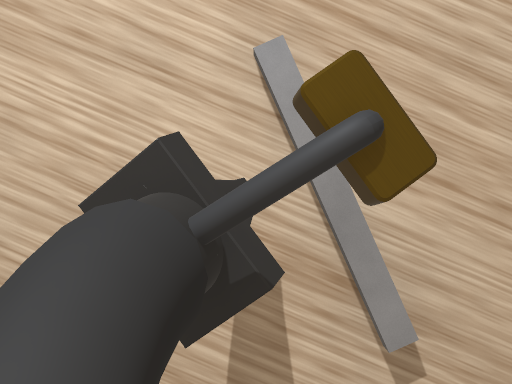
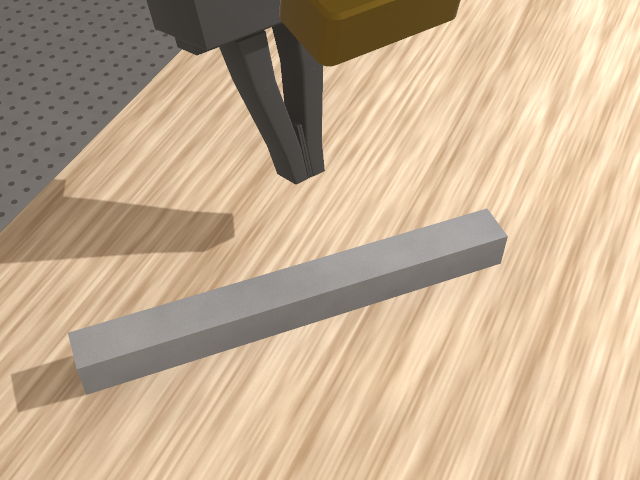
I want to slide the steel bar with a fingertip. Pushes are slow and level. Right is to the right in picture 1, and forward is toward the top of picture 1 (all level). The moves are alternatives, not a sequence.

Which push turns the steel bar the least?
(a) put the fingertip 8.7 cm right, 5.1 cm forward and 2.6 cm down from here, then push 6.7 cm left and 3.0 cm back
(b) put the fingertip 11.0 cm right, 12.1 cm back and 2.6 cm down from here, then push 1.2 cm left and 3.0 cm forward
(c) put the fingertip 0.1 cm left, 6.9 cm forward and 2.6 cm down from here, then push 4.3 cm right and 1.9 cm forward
(b)

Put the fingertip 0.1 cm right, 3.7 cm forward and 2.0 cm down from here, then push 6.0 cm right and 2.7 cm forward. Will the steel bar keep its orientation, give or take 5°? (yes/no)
no

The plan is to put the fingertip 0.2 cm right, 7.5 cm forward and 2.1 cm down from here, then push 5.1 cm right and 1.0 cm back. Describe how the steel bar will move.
It slides, and turns clockwise by about 20° (seen from above).
